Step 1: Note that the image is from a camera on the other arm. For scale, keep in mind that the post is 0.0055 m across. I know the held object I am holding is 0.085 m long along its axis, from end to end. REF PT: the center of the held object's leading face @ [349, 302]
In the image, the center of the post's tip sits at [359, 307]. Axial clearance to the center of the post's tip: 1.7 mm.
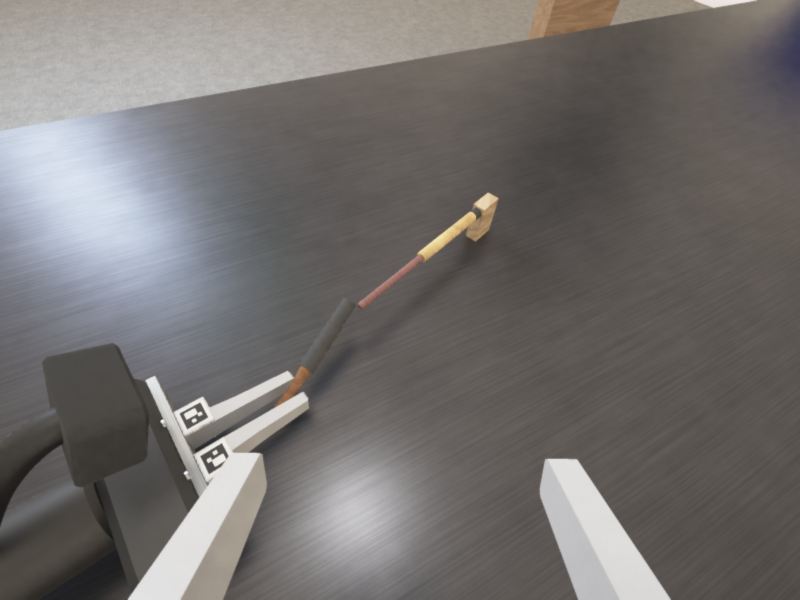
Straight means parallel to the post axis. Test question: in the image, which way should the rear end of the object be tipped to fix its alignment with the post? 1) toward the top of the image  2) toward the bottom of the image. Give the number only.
1
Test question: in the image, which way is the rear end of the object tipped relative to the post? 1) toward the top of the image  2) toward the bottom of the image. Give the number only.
2
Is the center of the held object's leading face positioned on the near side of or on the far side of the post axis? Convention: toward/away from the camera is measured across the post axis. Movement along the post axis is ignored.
Far side
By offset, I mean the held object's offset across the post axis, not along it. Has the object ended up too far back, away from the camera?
Yes
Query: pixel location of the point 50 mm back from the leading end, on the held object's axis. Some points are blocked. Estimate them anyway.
[310, 361]
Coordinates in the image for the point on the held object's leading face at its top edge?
[343, 297]
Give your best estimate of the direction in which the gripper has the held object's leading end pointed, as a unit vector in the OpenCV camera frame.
[0.48, -0.81, 0.35]
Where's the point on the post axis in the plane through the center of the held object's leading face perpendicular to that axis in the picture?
[357, 308]
